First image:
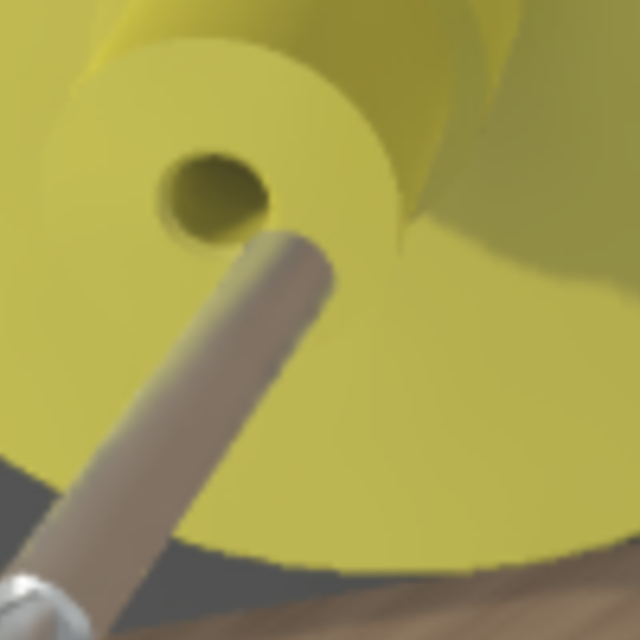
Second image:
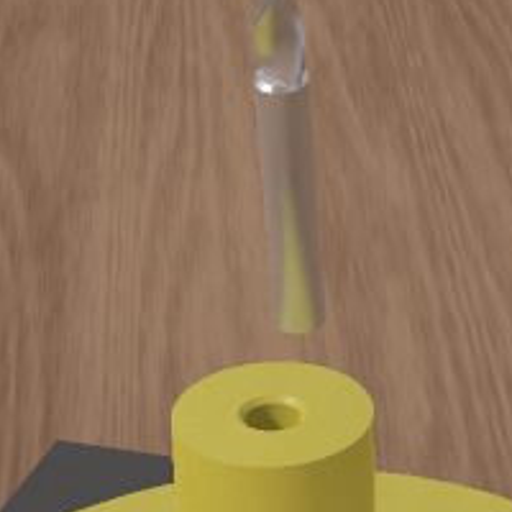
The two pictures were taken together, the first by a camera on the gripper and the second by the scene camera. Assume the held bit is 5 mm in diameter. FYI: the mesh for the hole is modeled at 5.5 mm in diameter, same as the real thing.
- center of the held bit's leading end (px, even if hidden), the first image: (292, 267)
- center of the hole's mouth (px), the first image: (216, 206)
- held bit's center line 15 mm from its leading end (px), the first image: (171, 438)
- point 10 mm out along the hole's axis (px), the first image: (171, 296)
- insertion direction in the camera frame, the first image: [0.33, -0.46, 0.82]
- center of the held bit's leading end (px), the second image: (300, 321)
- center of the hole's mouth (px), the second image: (272, 412)
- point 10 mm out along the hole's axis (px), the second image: (269, 322)
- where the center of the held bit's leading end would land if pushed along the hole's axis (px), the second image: (302, 386)
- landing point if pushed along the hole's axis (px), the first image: (321, 202)

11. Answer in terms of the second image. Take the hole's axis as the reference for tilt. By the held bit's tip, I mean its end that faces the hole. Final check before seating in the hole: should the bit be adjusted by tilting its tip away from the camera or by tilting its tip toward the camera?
It should be adjusted by tilting its tip 11° toward the camera.

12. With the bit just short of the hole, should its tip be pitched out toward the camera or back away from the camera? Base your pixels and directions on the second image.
Out toward the camera

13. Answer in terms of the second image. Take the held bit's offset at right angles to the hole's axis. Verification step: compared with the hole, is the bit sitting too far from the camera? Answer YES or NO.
YES

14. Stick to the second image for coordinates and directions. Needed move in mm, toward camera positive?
4.7 mm

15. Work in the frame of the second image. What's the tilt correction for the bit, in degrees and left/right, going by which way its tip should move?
2° left

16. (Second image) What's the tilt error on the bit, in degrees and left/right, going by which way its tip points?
2° right

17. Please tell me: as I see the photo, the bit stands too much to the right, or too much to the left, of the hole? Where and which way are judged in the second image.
Too much to the right

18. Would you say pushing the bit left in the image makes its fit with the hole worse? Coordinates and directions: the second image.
No

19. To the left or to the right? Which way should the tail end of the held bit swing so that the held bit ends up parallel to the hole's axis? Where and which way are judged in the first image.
right

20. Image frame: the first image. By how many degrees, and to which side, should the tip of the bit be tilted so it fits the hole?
7° to the left
